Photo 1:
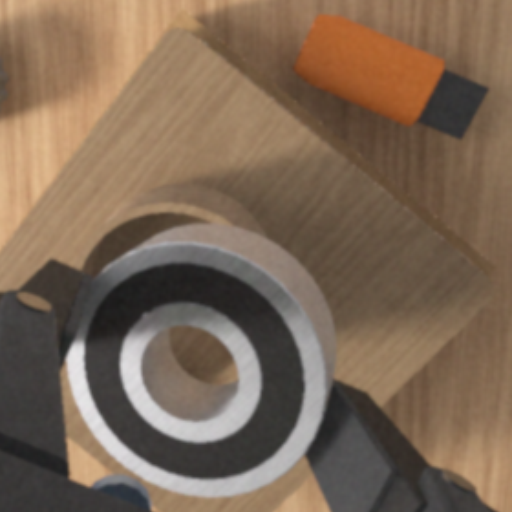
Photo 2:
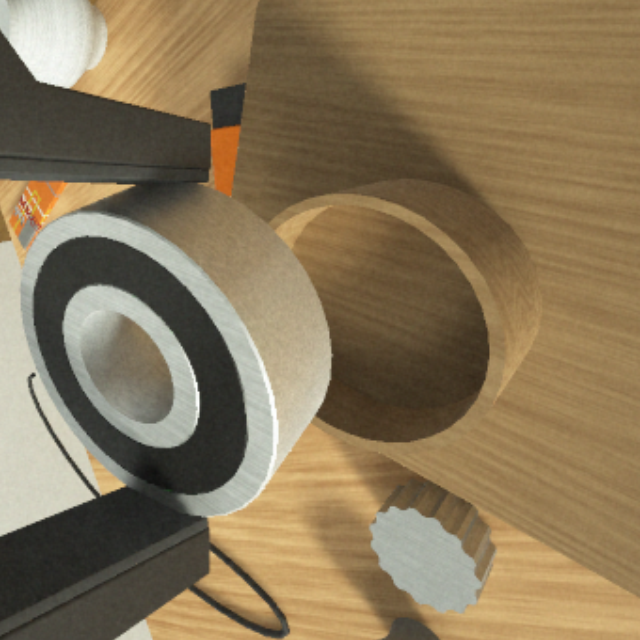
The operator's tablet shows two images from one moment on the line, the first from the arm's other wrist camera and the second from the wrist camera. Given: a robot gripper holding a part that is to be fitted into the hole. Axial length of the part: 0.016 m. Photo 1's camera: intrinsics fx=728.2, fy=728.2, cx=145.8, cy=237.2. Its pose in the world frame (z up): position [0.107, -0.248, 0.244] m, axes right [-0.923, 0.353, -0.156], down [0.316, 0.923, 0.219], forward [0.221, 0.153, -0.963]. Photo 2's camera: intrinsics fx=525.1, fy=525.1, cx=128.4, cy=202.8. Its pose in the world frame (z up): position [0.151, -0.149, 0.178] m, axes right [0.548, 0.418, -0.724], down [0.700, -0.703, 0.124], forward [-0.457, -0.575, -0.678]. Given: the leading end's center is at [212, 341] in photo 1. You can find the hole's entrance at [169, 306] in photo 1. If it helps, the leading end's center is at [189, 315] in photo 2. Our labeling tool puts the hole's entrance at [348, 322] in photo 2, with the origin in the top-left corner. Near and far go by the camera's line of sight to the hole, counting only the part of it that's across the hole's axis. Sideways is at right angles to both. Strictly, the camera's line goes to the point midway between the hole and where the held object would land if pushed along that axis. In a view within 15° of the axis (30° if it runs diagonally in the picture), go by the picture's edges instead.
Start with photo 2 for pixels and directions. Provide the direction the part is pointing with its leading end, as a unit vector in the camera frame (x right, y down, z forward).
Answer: [0.65, -0.29, 0.70]

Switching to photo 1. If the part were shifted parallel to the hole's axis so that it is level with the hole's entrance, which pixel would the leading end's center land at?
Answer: [222, 288]

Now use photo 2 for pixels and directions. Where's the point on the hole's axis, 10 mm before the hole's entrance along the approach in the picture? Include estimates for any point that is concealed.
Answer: [323, 338]

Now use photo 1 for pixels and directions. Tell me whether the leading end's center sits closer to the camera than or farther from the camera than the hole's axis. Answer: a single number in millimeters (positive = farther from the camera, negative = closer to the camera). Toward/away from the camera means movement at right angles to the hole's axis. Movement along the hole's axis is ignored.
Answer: -8

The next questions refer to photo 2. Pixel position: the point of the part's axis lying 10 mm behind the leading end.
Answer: [150, 346]

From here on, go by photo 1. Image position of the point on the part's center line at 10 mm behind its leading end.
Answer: [198, 361]

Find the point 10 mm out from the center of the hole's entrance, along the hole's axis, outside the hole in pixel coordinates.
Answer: [163, 320]

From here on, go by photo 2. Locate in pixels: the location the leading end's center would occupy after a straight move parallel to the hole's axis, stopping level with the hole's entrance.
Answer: [299, 270]

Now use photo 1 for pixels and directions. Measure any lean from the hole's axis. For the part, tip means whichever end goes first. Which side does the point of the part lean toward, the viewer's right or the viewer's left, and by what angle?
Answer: The viewer's right, 10°

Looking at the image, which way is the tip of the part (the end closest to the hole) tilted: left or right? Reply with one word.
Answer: right

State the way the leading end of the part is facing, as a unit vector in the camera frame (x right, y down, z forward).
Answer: [0.33, -0.21, 0.92]
